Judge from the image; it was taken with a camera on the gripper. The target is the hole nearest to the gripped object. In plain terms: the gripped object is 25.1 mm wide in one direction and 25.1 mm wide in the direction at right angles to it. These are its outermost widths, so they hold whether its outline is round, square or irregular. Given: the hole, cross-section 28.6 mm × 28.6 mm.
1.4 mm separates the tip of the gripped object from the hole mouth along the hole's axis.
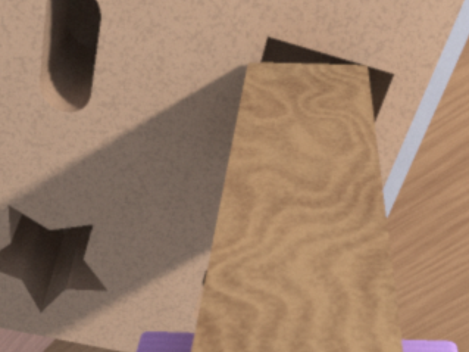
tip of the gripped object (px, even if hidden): (305, 119)
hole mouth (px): (311, 118)
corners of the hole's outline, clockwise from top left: (267, 36), (394, 73), (348, 188), (233, 159)
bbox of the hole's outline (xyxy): [233, 36, 394, 188]
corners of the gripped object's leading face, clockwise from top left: (254, 66), (360, 69), (352, 168), (255, 165)
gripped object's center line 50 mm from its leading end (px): (301, 237)
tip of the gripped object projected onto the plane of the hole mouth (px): (305, 117)
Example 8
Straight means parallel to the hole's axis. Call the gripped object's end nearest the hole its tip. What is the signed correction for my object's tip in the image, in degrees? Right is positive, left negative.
-4°
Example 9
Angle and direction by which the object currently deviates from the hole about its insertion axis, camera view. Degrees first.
16° counterclockwise
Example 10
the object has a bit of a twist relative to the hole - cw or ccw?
ccw
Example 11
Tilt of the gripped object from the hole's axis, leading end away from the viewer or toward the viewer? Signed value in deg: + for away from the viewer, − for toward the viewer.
2
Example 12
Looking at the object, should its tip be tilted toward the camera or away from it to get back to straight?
toward
